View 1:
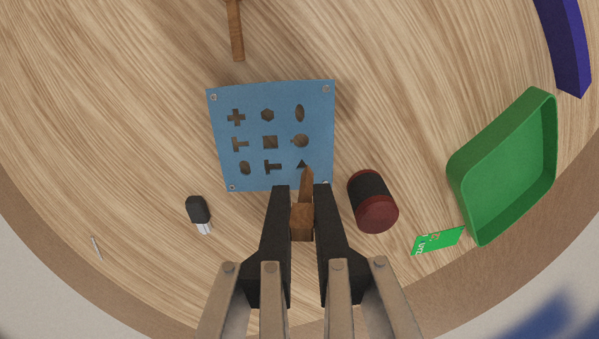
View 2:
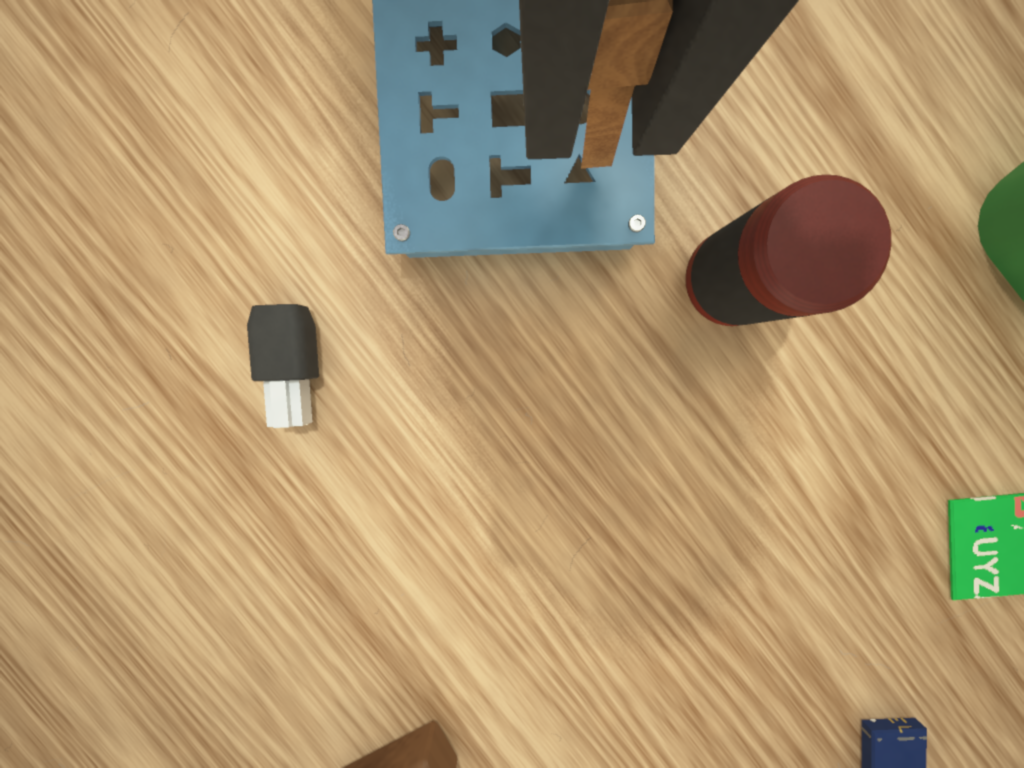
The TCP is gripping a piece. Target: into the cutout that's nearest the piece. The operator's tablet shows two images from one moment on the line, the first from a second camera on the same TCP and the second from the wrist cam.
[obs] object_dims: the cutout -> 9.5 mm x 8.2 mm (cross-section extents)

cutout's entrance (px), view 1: (302, 165)
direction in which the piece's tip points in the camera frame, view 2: [0.11, -0.08, 0.99]
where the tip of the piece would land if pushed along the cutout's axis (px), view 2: (591, 170)
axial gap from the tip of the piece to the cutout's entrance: 6.8 mm
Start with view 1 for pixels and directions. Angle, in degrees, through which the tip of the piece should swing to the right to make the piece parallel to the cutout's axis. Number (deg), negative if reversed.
-5
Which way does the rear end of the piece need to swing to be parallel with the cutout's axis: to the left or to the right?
right
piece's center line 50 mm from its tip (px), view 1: (302, 223)
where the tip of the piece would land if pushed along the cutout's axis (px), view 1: (307, 164)
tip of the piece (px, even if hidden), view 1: (307, 169)
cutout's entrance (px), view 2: (579, 173)
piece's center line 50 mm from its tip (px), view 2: (624, 13)
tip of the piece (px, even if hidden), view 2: (596, 159)
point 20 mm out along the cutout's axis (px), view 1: (302, 182)
